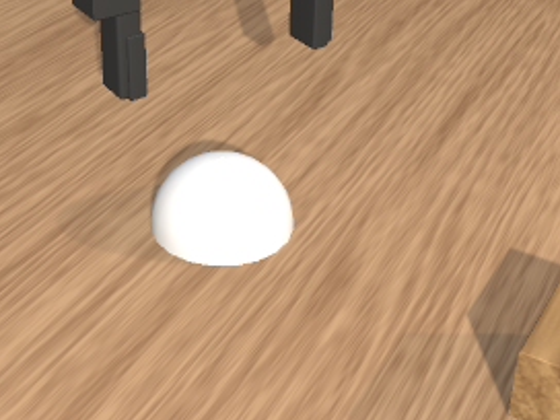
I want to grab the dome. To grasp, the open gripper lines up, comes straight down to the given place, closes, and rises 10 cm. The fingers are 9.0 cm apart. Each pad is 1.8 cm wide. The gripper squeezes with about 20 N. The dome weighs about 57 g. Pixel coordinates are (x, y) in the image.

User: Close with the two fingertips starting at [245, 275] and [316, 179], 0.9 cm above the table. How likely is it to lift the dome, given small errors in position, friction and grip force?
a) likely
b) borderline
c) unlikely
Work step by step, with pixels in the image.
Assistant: Way in: clear.
The fingers overlap it by 1.7 cm from their tips.
They meet a corner or a slope.
That's too steep for friction to hold.
Answer: c
